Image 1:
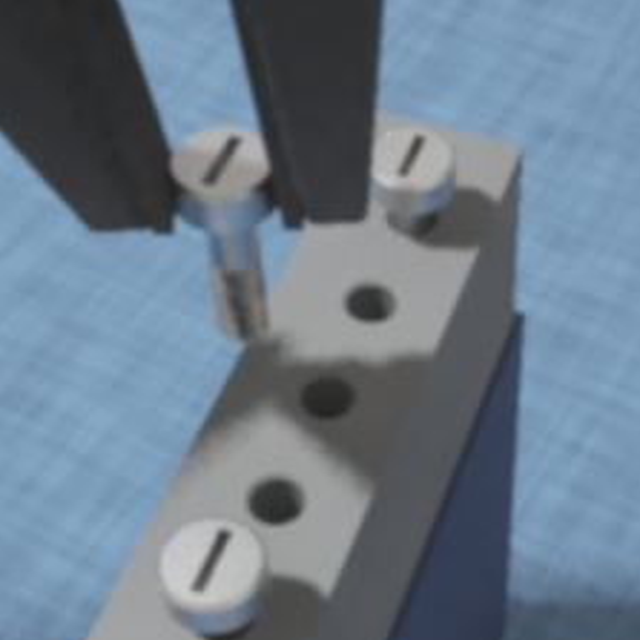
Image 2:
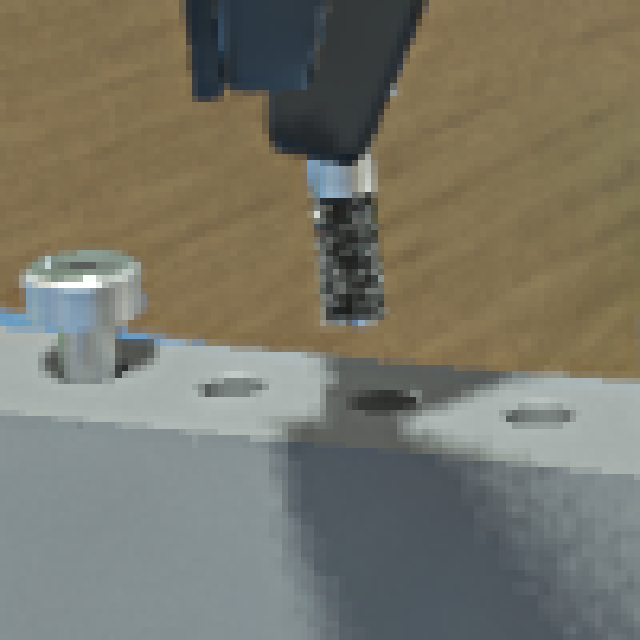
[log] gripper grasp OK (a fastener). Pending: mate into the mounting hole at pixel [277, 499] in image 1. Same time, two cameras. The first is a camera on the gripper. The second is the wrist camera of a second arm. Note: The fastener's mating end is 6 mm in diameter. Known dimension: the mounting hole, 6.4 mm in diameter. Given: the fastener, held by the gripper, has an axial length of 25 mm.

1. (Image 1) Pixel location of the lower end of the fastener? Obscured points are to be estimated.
(244, 325)
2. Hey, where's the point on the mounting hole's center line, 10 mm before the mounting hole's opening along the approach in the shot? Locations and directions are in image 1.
(270, 448)
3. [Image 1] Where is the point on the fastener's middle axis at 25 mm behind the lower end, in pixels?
(222, 163)
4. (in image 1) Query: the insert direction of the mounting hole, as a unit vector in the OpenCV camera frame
[-0.07, 0.63, 0.78]
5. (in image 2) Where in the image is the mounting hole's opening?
(539, 412)
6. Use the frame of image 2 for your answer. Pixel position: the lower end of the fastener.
(354, 317)
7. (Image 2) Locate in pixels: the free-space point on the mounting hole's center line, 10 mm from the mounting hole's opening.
(536, 310)
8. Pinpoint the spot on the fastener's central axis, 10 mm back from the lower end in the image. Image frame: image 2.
(344, 211)
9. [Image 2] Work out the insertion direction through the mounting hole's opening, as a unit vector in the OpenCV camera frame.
[0.03, 0.95, 0.30]
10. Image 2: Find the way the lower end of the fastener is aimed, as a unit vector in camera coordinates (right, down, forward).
[0.07, 0.95, 0.30]
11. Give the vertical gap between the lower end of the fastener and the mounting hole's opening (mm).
11.2 mm
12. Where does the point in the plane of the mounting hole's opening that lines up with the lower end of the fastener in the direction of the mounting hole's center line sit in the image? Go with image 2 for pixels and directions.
(360, 432)
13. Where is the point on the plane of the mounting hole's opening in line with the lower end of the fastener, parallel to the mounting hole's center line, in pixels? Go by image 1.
(253, 385)
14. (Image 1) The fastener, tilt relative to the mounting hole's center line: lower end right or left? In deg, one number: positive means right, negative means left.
0
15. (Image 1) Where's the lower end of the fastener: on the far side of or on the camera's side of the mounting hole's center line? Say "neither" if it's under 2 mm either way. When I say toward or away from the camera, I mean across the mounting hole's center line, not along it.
far side
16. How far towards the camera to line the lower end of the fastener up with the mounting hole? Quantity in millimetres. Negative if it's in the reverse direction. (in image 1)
+16.9
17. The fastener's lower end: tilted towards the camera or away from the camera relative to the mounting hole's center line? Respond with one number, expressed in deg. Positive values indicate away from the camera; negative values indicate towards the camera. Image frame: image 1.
-2
